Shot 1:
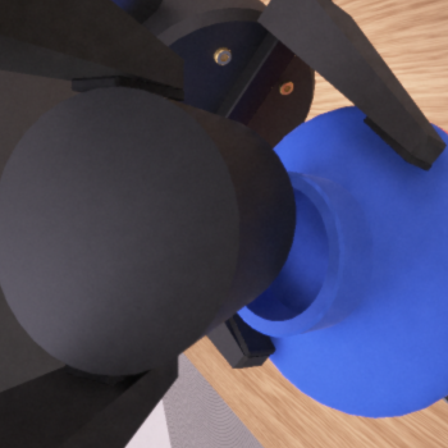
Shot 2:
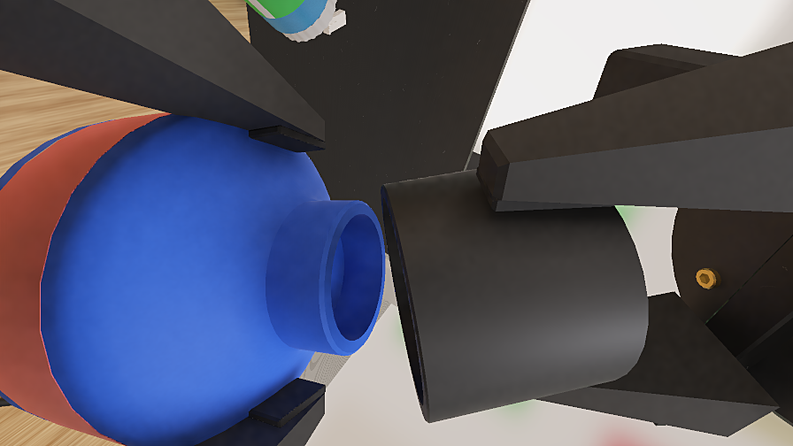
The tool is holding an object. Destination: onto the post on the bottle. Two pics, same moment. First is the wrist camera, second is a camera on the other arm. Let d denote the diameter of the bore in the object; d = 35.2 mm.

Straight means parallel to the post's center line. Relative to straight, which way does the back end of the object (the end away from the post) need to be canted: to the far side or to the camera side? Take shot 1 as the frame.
Far side
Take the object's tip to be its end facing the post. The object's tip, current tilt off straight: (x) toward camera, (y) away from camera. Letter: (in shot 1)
y
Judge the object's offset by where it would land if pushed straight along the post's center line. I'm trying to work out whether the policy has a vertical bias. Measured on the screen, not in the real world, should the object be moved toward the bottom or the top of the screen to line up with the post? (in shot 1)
Bottom
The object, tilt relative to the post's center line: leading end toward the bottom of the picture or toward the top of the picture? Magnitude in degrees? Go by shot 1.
7° up
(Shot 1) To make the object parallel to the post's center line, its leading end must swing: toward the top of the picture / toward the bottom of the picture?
down
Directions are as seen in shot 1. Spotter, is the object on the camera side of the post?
No
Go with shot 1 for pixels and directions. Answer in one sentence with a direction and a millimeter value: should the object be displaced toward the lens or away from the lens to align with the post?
It should be displaced 8.9 mm toward the lens.
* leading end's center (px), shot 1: [201, 213]
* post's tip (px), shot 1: [273, 250]
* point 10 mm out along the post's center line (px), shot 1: [239, 251]
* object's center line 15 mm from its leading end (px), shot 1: [161, 219]
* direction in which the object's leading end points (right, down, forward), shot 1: [0.25, 0.07, 0.97]
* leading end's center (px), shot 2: [399, 294]
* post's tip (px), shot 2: [361, 275]
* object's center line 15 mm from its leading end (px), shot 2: [480, 279]
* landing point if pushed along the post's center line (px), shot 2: [337, 289]
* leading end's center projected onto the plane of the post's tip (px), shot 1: [244, 216]
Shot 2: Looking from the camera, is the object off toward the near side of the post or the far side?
Near side
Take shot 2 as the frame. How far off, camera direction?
10.8 mm too close to the camera.
